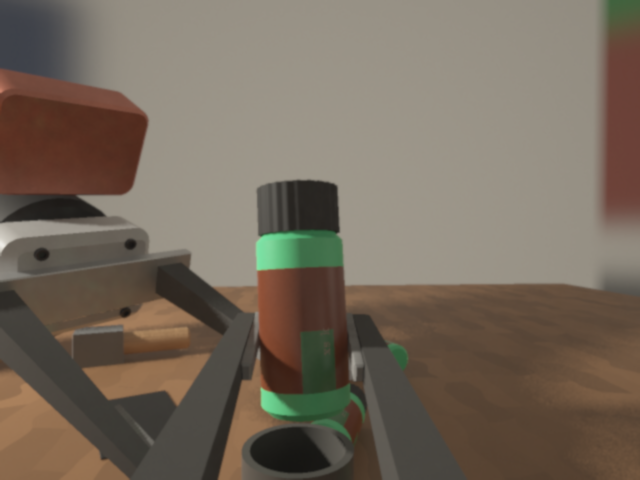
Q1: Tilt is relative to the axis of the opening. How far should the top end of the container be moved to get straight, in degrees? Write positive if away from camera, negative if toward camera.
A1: -6°
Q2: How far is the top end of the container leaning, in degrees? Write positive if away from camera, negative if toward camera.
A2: +6°
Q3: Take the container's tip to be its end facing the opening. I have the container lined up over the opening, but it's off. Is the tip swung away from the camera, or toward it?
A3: Toward the camera.
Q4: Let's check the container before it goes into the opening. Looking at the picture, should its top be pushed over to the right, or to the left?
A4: Right
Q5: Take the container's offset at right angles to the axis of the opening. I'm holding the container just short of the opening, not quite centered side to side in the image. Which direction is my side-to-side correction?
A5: Leftward.
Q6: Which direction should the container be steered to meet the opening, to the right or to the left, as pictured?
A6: It should be steered to the left.
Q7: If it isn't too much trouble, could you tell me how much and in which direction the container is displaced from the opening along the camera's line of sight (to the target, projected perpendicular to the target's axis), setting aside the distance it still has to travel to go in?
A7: 3.2 mm away from the camera
